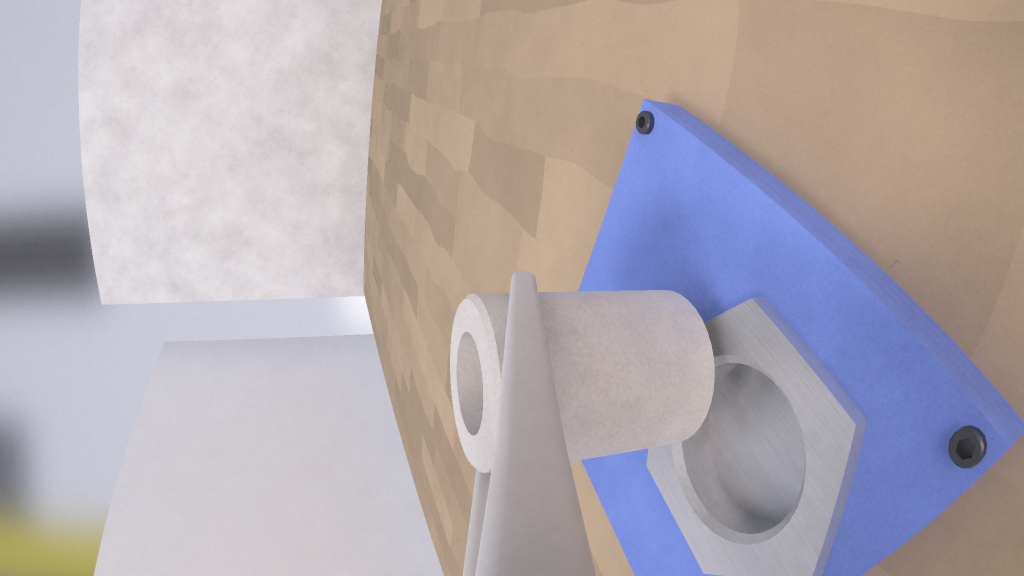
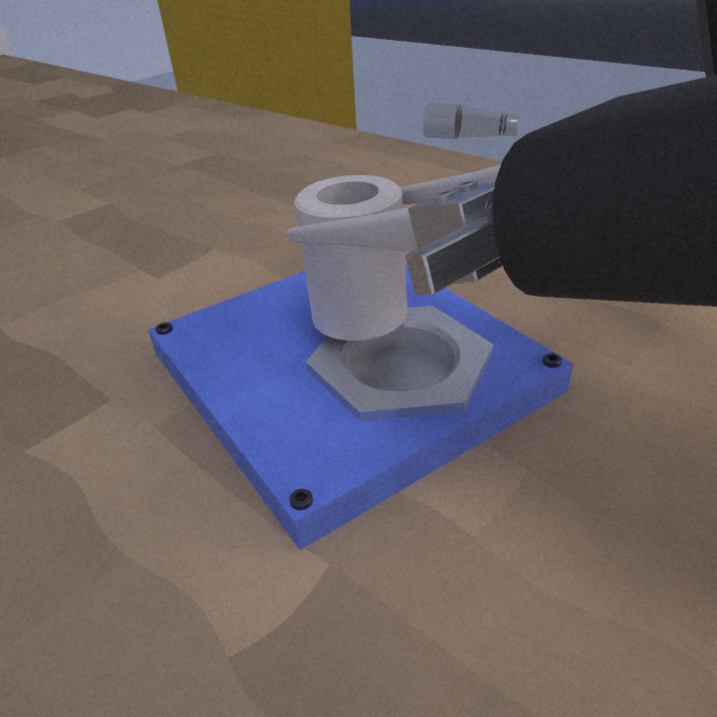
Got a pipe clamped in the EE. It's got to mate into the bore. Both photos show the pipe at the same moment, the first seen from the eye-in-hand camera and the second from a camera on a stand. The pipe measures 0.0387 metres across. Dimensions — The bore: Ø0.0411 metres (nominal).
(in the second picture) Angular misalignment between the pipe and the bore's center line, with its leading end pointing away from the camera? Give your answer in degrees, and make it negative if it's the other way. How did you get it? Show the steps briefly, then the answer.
Leading end at x=359, y=313
50 mm back along its center line: x=347, y=194
If it were straight, that would be at x=352, y=195
The difference has a component of 1.5 px away from the camera
At about 1.1 px/mm, that's 1.5 / 1.1 = 1.4 mm
Its back end leans asin(1.4 / 50) = 2° that way, so its leading end points towards the camera
So: -2
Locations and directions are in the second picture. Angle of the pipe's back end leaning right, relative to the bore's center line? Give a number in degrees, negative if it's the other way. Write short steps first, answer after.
Leading end at x=359, y=313
50 mm back along its center line: x=347, y=194
If it were straight, that would be at x=352, y=195
The difference has a component of 4.5 px left
At about 2.81 px/mm, that's 4.5 / 2.81 = 1.6 mm
Its back end leans asin(1.6 / 50) = 2° that way, so its leading end points right
So: -2
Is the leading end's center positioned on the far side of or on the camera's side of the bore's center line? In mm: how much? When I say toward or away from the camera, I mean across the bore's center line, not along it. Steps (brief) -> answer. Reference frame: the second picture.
The second picture: leading end at x=359, y=313, bore at x=400, y=353
The first picture: leading end at x=665, y=366, bore at x=730, y=451
Let g be the gap along the axis, d the offset away from the second picture's camera, and s the offset to the right in the second picture
s ≈ -15.2 mm
In the second picture it looks 16.2 mm out along the axis: 0.8 g + 0.6 d + 0.02 s = 16.2
In the first picture it looks -25.1 mm across the axis (down is positive): -0.99 d + 0.16 s = -25.1
Solving: g = 3.5 mm, d = 22.9 mm
So: Far side, 22.9 mm
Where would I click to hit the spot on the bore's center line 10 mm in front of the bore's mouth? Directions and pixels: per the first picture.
x=698, y=461
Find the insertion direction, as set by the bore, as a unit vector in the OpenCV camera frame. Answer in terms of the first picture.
[0.93, -0.03, 0.36]
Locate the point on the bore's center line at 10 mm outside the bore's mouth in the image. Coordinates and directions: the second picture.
x=399, y=331
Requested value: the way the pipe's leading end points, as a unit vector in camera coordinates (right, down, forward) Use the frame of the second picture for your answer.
[0.09, 0.80, 0.59]
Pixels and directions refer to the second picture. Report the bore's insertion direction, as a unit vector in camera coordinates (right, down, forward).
[0.05, 0.79, 0.62]
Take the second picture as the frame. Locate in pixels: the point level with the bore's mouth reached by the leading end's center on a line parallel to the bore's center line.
x=360, y=321
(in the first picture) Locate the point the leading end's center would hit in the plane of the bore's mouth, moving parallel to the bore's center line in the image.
x=675, y=365
